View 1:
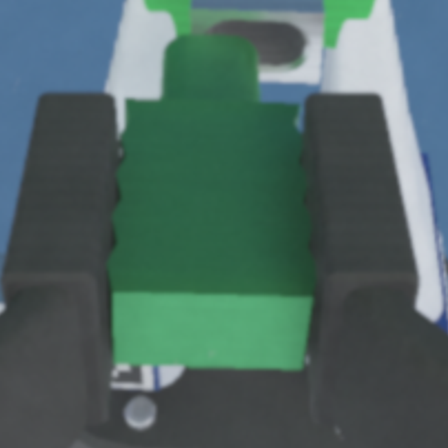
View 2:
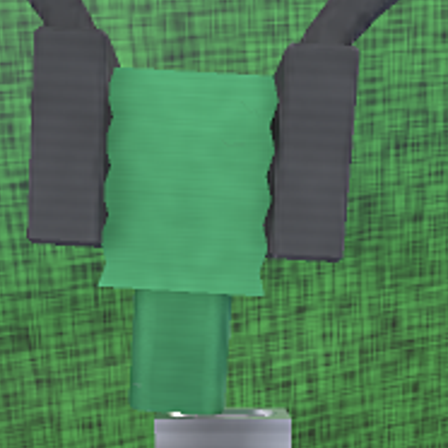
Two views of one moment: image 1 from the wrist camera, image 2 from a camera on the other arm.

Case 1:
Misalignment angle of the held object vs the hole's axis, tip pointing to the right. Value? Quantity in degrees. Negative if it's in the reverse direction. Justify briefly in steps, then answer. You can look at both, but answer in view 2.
Tip at (176, 410)
30 mm back along its center line: (192, 139)
If it were straight, that would be at (175, 139)
The difference has a component of 16.7 px to the right
At about 9.09 px/mm, that's 16.7 / 9.09 = 1.8 mm
Its back end leans asin(1.8 / 30) = 3° that way, so its tip points to the left
Final answer: -3

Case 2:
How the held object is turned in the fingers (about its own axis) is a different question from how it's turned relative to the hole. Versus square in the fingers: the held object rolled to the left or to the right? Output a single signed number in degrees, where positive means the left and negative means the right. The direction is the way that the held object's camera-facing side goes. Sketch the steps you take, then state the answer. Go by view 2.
Across its tip, its midline runs from (131, 407) to (221, 413)
Square in the fingers, that would run from (131, 407) to (221, 412)
So it's rolled about 2° to the left
Final answer: +2
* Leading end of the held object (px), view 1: (210, 53)
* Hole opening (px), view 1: (256, 46)
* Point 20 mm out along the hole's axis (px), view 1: (251, 175)
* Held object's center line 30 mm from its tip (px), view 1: (210, 269)
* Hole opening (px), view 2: (221, 413)
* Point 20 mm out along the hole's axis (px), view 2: (222, 236)
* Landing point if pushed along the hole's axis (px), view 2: (176, 414)
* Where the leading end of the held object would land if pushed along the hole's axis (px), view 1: (210, 51)
